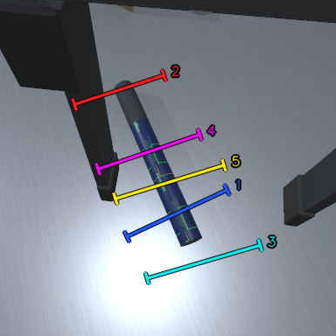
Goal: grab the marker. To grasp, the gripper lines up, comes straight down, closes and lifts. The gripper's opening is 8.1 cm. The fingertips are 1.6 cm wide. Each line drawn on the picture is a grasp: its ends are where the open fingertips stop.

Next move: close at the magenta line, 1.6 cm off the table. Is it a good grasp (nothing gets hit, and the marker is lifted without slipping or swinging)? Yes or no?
No
